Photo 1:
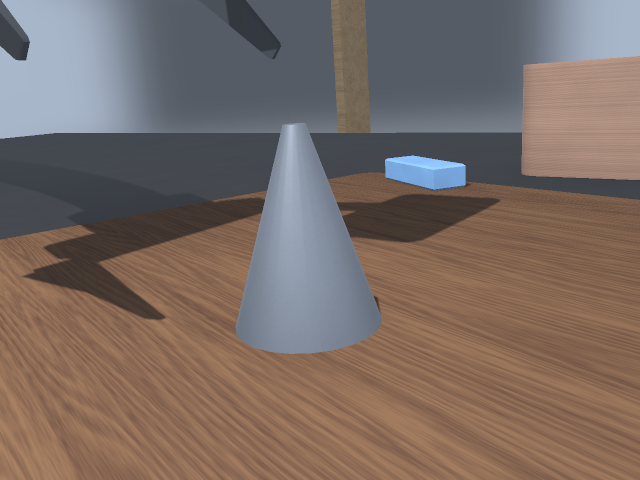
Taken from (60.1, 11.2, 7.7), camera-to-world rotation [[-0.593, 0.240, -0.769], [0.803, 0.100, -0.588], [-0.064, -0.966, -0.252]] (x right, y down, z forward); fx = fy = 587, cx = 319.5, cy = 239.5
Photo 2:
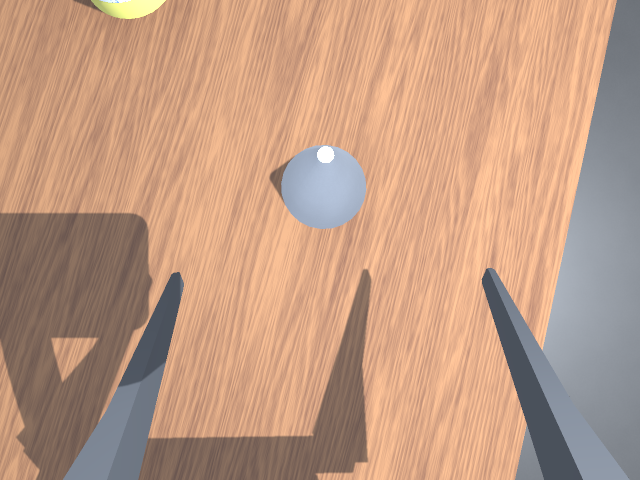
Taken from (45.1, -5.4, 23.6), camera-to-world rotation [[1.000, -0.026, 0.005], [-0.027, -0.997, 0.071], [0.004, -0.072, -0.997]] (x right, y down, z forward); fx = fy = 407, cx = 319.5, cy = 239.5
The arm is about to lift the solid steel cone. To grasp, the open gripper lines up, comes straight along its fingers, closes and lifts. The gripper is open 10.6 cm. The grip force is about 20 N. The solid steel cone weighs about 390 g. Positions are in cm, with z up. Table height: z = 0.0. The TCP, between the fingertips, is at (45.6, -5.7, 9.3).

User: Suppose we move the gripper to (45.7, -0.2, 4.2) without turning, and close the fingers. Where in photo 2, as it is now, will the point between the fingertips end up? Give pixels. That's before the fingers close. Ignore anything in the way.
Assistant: (327, 161)

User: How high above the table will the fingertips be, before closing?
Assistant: 4.2 cm

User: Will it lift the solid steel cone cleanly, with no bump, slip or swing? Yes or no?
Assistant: Yes
